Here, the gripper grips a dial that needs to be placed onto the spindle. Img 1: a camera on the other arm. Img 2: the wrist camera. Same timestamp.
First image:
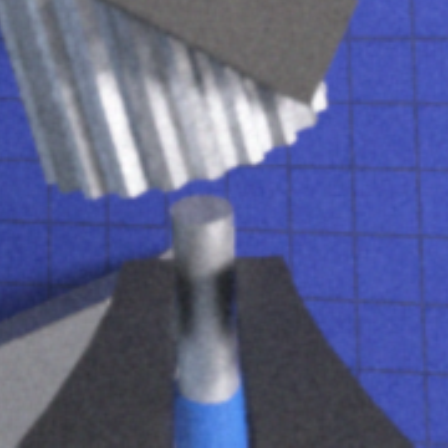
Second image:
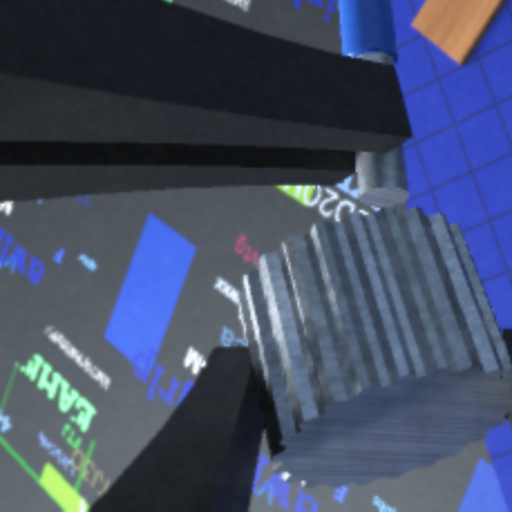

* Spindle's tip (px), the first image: [201, 209]
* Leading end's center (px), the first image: [184, 129]
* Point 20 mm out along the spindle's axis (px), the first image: [196, 64]
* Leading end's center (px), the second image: [353, 275]
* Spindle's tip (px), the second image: [384, 197]
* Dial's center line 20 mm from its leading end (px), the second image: [391, 402]
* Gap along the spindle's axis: 15.2 mm
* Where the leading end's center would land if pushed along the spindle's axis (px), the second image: [346, 181]
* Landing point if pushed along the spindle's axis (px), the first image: [189, 244]

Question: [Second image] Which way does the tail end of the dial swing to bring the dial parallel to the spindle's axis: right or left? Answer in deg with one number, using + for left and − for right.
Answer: 11

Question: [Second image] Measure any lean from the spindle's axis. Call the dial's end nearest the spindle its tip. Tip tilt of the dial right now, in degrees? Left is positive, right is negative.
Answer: +11°

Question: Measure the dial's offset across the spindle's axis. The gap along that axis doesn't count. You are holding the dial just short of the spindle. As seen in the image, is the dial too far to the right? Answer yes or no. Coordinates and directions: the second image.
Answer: No

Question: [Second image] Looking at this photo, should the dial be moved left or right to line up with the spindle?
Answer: It should be moved right.

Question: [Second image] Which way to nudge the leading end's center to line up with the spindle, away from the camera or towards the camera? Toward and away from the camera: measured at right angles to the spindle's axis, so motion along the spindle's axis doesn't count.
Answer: Away

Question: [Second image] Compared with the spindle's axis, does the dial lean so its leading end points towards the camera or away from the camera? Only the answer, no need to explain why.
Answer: Away

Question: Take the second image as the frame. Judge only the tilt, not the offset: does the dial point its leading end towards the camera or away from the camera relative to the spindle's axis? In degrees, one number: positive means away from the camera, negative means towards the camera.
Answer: 8

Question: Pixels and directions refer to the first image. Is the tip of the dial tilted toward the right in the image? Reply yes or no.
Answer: yes

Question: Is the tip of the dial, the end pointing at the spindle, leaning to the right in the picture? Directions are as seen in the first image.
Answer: Yes

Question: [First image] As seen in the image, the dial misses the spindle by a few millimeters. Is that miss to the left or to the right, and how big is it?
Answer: To the left, 1.8 mm

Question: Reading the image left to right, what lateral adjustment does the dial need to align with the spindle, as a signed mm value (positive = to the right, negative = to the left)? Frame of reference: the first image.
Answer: +1.8 mm
